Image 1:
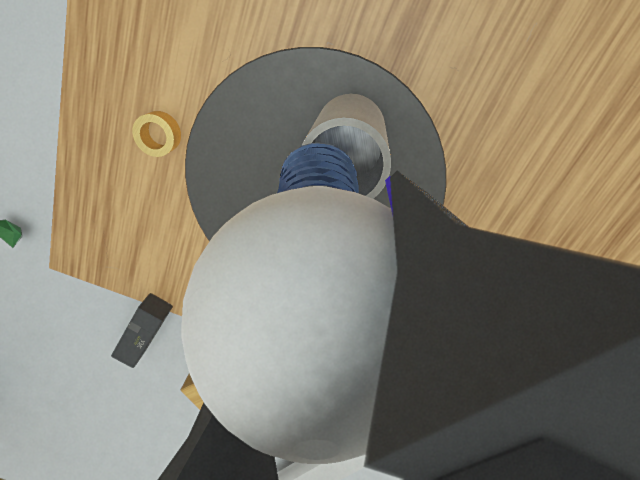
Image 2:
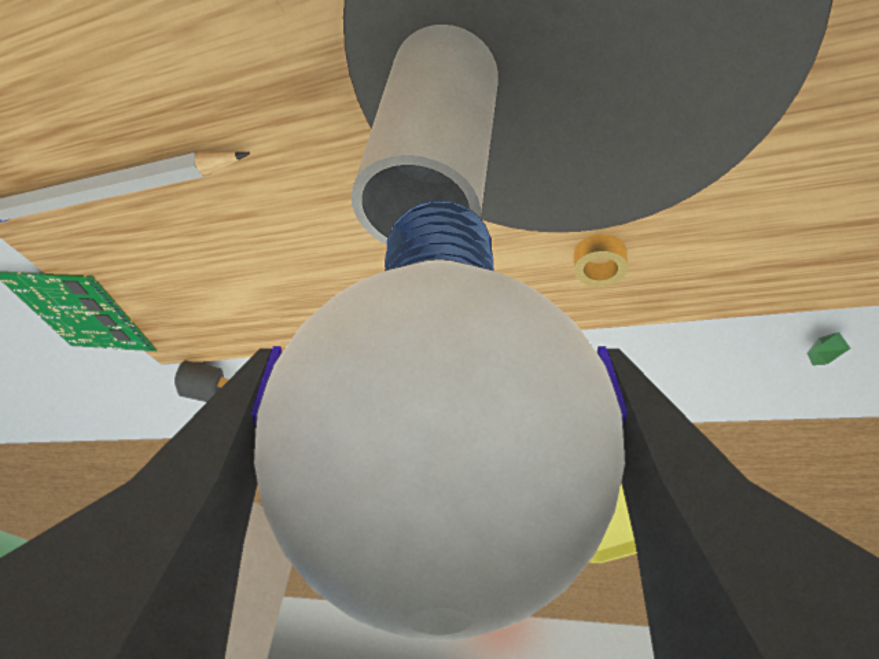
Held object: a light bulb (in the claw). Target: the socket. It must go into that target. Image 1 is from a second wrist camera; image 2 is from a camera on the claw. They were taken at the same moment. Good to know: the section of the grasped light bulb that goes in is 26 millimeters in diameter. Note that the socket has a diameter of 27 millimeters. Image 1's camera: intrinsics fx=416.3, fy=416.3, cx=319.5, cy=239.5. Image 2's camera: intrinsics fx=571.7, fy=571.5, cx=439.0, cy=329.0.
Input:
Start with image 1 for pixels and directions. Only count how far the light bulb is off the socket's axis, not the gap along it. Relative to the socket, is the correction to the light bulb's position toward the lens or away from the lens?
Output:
Toward the lens
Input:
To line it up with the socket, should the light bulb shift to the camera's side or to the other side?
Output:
the camera's side
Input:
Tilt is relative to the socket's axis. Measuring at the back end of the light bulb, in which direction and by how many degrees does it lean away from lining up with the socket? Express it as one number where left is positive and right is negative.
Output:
-9°
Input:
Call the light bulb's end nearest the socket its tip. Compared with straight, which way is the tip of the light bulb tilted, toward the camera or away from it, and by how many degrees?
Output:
Toward the camera, 13°
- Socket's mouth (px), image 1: (343, 165)
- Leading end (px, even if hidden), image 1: (318, 175)
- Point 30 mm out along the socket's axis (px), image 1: (338, 196)
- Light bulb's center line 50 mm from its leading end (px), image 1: (317, 284)
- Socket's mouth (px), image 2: (415, 209)
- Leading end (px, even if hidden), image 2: (439, 244)
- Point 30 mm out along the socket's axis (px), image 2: (394, 304)
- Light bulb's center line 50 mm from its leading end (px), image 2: (439, 395)
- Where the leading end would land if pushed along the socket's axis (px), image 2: (442, 227)
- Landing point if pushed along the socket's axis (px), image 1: (320, 169)
